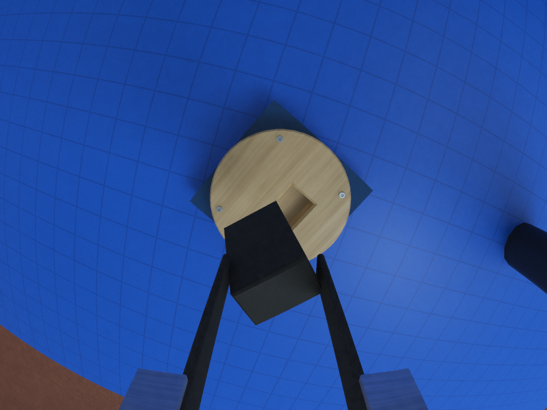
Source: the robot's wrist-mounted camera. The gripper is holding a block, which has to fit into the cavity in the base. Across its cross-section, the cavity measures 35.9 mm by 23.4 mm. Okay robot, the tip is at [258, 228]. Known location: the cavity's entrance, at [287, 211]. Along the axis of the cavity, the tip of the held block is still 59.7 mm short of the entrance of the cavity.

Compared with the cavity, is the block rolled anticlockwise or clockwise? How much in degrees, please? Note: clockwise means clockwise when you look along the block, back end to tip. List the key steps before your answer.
Across its tip, its midline runs from [234, 240] to [282, 215]
Matched to the cavity, that would run from [241, 247] to [275, 208]
So it's rolled about 22° clockwise
=> clockwise, 22 degrees
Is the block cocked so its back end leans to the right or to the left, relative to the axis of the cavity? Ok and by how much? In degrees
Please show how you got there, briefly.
Tip at [258, 228]
50 mm back along its center line: [273, 276]
If it were straight, that would be at [248, 264]
The difference has a component of 25.2 px to the right
At about 2.22 px/mm, that's 25.2 / 2.22 = 11.4 mm
Its back end leans asin(11.4 / 50) = 13° that way, so its tip points to the left
=> right, 13 degrees
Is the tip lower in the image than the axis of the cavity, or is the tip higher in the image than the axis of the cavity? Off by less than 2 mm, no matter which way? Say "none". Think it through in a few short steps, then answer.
Tip at [258, 228], cavity at [287, 211]
Gap along the axis ≈ 59.7 mm
Pushed straight in, it lands at [264, 204]
Its miss has a component of 7.0 px toward the top of the picture
Scale that way ≈ 1.21 px/mm
Offset = 7.0 / 1.21 = 5.8 mm
=> higher
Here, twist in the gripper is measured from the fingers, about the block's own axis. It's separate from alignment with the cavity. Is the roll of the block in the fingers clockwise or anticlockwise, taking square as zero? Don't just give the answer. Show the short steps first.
Across its tip, its midline runs from [234, 240] to [282, 215]
Square in the fingers, that would run from [230, 230] to [284, 226]
So it's rolled about 26° anticlockwise
=> anticlockwise
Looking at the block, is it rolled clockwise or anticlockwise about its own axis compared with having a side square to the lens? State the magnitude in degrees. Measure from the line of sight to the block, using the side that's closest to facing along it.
anticlockwise, 11 degrees
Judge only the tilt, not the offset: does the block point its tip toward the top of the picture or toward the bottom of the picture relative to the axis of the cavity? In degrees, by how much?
up, 8 degrees
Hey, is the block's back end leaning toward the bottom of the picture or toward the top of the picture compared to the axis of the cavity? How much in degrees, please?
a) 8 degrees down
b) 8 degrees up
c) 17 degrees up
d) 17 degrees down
a
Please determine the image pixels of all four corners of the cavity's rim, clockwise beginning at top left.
[292, 185], [313, 204], [283, 236], [262, 218]
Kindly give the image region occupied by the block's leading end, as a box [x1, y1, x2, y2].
[226, 202, 288, 252]
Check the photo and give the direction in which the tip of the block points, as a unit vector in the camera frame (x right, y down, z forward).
[-0.19, -0.37, 0.91]
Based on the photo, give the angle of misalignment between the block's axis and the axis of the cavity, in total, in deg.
15 degrees
